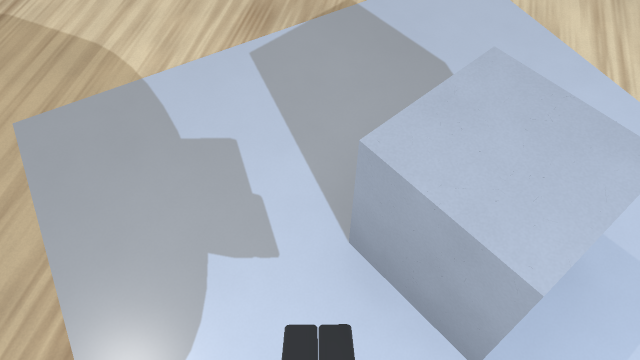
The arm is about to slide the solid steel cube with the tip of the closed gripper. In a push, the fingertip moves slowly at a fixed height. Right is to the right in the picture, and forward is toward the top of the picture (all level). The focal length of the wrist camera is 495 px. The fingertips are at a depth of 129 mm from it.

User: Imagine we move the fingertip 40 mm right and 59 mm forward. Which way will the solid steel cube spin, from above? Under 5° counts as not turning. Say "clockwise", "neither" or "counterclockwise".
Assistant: clockwise
